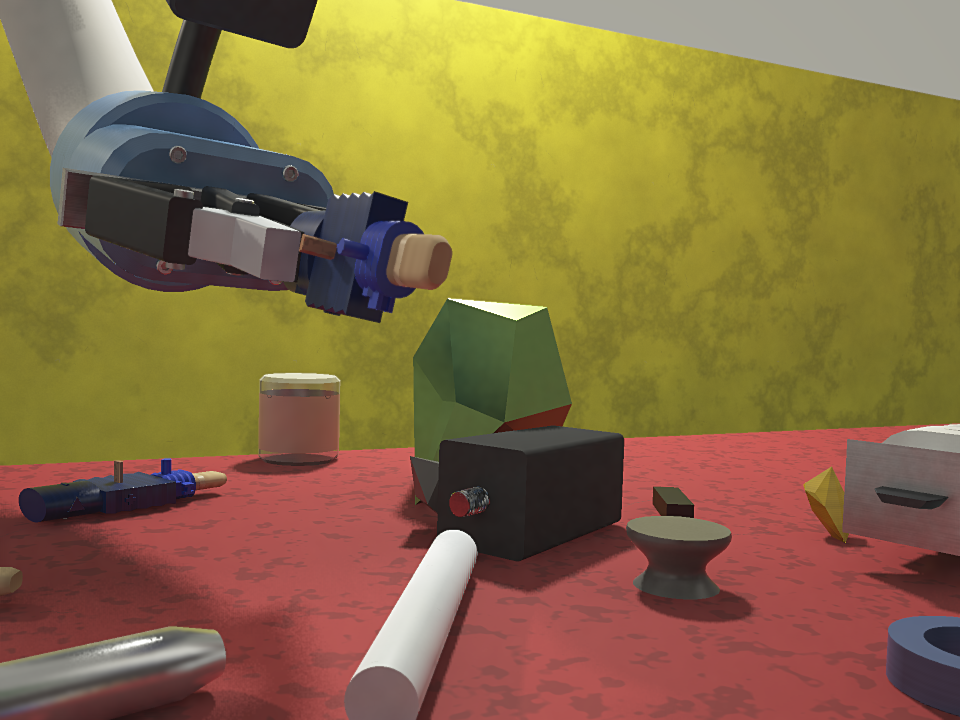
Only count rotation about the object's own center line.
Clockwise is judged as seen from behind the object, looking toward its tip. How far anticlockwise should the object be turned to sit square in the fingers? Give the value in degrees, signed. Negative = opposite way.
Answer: -8
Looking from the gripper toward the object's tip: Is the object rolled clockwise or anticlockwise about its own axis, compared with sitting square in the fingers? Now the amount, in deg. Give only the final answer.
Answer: 8° anticlockwise
